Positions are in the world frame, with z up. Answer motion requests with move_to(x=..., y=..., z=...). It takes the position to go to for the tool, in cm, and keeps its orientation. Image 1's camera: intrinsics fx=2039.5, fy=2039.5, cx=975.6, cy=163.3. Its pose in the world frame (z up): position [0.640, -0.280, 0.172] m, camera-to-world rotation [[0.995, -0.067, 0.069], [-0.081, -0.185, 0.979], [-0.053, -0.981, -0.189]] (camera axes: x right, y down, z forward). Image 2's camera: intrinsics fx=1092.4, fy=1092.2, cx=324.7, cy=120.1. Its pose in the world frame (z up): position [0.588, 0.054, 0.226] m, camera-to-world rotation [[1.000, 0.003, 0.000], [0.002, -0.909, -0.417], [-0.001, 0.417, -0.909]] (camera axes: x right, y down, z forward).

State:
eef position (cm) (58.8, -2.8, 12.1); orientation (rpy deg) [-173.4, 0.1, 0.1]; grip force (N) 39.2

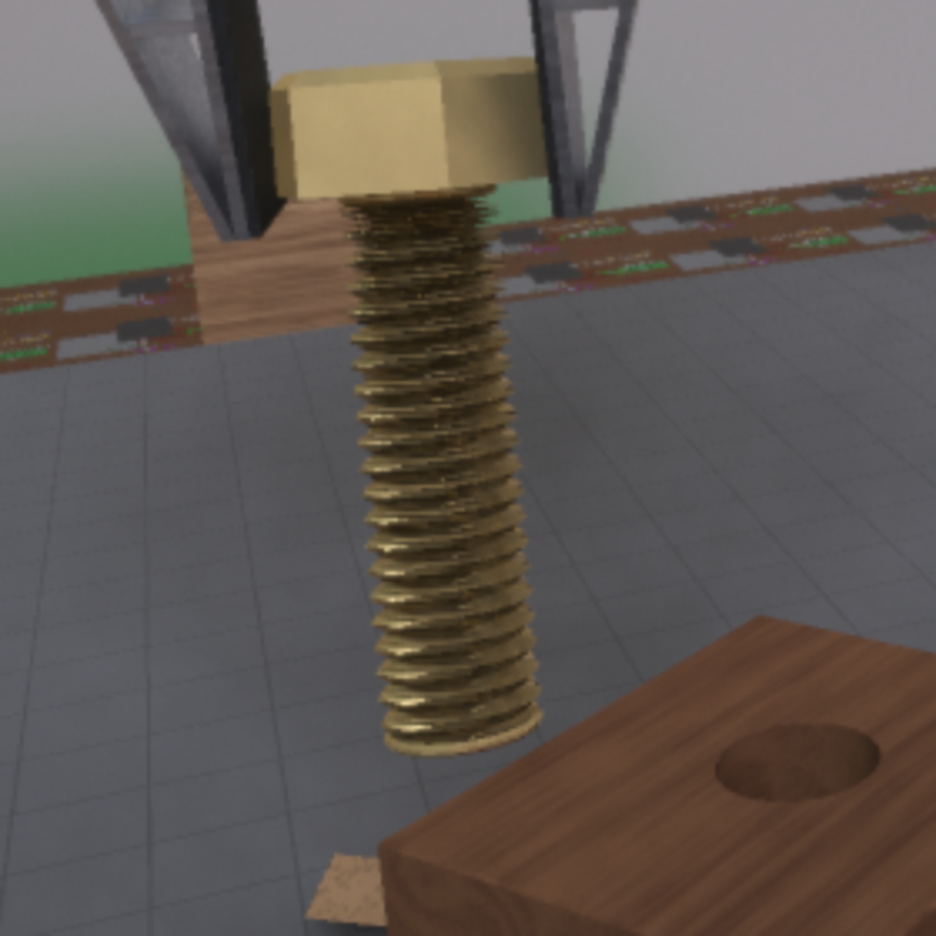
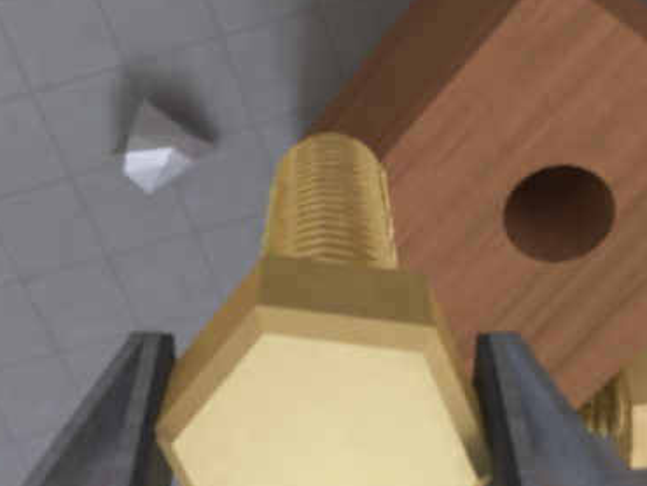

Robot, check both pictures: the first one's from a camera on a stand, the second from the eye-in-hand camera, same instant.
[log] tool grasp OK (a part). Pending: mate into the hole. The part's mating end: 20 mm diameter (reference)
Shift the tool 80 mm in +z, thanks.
move_to(x=58.8, y=-2.8, z=20.1)
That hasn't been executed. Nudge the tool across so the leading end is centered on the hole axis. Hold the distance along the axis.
move_to(x=63.0, y=-3.6, z=12.1)
